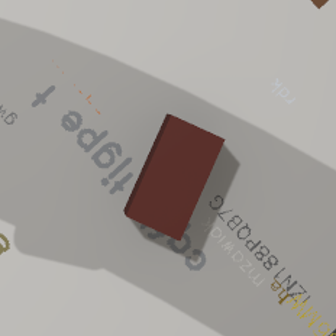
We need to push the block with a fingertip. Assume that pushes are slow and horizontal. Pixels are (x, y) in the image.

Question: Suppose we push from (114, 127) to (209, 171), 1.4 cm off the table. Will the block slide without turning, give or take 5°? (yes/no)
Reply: no

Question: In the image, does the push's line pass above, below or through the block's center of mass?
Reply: Above it

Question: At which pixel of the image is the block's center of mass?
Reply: (173, 175)

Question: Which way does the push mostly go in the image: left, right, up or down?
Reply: right
